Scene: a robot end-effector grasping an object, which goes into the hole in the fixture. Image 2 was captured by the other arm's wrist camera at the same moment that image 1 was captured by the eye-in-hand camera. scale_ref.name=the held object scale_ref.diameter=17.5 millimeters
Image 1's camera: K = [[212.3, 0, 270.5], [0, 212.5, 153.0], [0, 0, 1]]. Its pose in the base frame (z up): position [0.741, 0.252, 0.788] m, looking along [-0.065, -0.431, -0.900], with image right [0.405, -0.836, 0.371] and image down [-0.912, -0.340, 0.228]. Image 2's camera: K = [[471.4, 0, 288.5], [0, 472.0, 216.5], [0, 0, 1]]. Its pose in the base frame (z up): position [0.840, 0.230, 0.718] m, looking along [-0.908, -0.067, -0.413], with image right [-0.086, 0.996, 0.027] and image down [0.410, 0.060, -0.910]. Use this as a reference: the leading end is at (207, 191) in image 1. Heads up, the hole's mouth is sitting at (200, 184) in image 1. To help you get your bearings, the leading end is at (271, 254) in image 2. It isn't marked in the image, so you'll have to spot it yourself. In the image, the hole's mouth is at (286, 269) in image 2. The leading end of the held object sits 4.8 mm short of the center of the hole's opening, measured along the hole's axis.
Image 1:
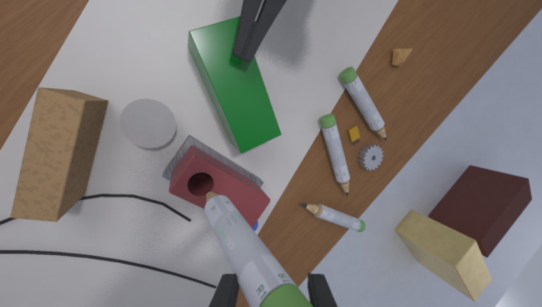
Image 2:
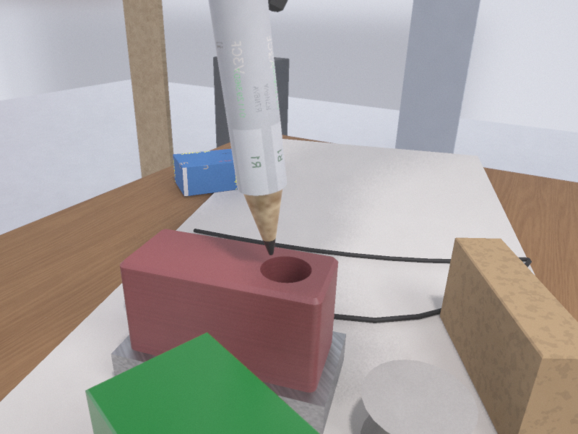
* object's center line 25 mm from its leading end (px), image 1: (216, 205)
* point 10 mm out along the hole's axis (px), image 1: (201, 189)
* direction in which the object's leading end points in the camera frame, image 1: [-0.49, -0.23, 0.84]
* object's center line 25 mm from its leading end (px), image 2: (263, 193)
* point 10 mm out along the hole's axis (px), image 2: (286, 245)
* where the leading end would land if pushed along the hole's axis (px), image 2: (271, 265)
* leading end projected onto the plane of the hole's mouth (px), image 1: (207, 188)
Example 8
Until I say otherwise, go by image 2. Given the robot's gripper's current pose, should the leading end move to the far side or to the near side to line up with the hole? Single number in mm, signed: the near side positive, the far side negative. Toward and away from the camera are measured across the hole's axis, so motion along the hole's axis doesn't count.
2.7
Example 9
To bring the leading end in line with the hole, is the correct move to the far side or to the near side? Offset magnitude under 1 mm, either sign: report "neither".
near side
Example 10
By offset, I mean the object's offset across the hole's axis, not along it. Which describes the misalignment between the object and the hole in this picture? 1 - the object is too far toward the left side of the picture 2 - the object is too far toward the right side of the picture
1
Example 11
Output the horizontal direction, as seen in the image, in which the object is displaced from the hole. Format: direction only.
left
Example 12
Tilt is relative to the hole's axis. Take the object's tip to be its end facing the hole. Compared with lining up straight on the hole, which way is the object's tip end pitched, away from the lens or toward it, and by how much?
Away from the lens, 2°
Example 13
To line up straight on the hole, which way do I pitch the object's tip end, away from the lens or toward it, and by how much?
Toward the lens, 2°
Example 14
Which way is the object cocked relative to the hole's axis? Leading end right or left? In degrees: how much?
7° right
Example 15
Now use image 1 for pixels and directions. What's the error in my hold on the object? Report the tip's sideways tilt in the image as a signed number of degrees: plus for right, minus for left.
-7°
